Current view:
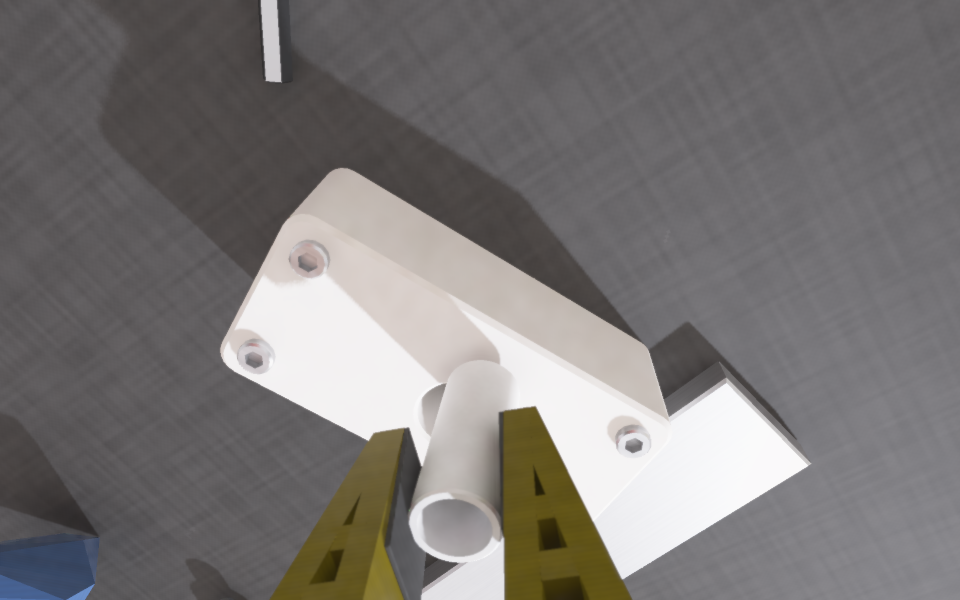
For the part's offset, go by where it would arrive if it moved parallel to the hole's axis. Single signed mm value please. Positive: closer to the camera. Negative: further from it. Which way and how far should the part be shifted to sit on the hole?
-7.0
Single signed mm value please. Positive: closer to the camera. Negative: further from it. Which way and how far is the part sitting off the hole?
7.0
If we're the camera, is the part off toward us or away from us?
toward us
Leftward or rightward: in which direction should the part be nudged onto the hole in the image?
Leftward
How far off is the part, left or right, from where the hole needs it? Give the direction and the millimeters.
3.7 mm right
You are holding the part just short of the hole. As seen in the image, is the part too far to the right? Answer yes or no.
Yes
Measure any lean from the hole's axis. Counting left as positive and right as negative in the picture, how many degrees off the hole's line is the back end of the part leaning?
3°
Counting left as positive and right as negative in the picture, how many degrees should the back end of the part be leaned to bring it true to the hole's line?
-3°
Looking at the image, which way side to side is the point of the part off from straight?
Right
